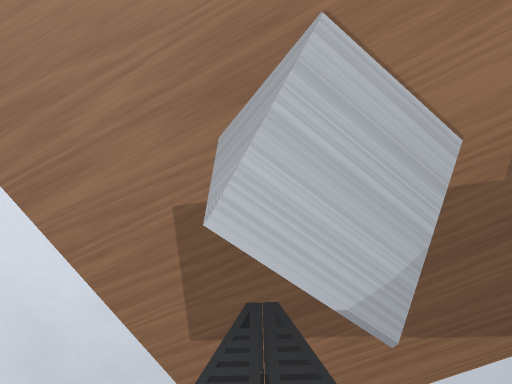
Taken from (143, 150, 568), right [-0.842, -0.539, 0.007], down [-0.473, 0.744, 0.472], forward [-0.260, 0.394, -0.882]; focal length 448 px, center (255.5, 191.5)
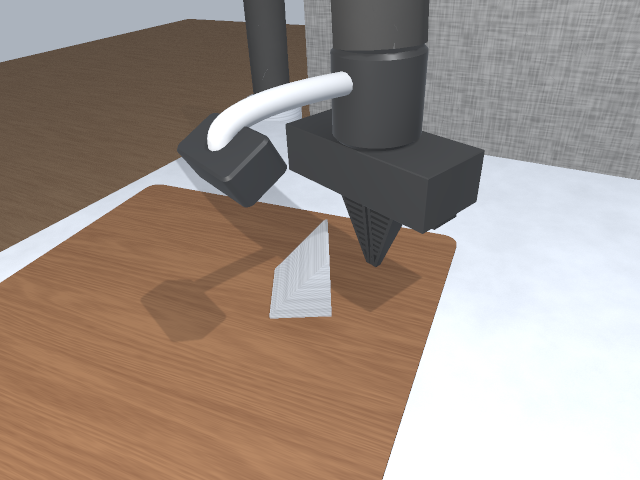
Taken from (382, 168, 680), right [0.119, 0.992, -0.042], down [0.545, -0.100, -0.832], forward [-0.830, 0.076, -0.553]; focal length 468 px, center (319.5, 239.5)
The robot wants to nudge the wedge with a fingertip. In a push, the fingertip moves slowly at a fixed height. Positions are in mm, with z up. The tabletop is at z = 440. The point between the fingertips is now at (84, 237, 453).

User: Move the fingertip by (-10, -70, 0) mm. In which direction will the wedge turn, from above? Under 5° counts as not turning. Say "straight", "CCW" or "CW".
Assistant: CCW
